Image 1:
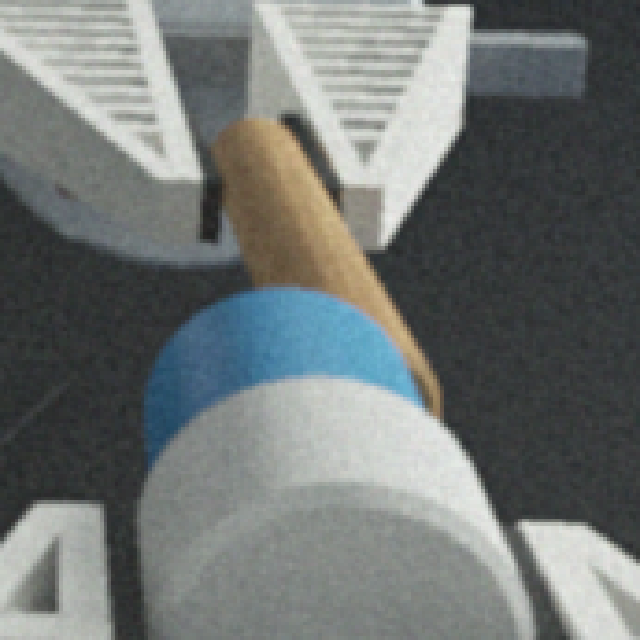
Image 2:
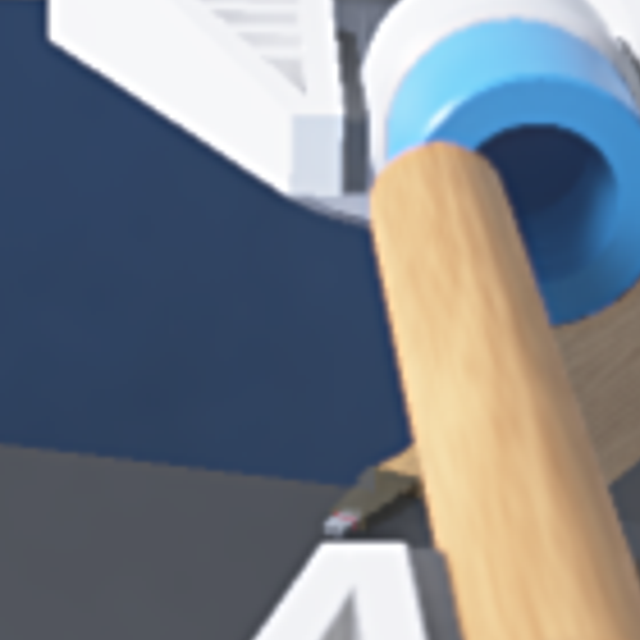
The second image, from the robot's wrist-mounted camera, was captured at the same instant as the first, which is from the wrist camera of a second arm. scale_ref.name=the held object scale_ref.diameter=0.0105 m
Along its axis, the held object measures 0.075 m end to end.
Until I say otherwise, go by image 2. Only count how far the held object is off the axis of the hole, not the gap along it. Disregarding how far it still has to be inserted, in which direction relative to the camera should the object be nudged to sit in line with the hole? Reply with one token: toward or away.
away
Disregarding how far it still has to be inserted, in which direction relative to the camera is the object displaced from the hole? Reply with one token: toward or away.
toward
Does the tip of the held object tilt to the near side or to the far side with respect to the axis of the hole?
Near side
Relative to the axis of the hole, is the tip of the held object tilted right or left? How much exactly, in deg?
0 degrees
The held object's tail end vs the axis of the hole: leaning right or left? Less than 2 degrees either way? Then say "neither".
neither
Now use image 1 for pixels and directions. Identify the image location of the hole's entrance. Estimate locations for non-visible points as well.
(277, 410)
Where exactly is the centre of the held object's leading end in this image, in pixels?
(376, 412)
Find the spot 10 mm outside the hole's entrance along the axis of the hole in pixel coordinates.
(264, 357)
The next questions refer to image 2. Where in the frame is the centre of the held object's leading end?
(436, 202)
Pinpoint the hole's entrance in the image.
(535, 203)
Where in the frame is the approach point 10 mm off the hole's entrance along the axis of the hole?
(550, 243)
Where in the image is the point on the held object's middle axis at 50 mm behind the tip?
(518, 503)
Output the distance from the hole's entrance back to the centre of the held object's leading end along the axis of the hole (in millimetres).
0.4 mm
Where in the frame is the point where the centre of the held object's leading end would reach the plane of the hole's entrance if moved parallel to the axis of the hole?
(435, 200)
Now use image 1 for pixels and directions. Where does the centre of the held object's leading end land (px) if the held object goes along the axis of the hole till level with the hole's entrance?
(377, 414)
